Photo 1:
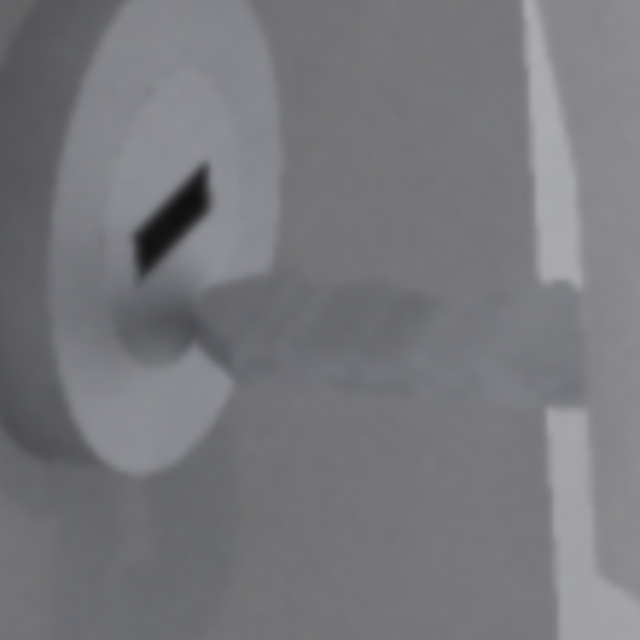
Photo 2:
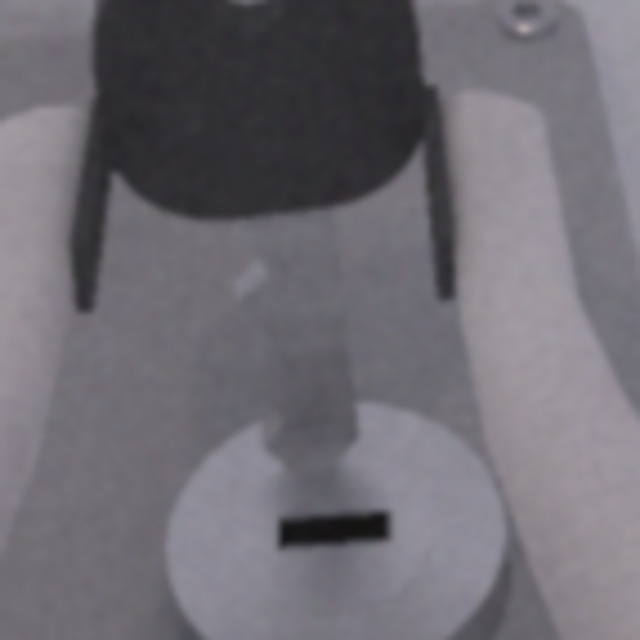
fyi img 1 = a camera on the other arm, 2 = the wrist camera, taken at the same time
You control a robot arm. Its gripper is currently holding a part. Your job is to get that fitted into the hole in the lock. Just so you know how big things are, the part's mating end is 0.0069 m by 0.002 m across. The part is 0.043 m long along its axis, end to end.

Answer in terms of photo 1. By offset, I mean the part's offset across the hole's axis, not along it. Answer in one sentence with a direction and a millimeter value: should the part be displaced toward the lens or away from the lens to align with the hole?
It should be displaced 4.0 mm toward the lens.
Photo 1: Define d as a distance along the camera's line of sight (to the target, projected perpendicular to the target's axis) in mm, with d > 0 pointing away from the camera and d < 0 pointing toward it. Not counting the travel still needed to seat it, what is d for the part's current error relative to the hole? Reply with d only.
4.0
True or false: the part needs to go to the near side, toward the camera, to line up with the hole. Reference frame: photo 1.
True
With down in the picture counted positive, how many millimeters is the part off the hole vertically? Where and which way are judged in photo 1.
4.0 mm
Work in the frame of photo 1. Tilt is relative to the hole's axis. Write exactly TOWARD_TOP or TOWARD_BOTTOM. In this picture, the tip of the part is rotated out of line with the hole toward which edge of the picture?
TOWARD_BOTTOM
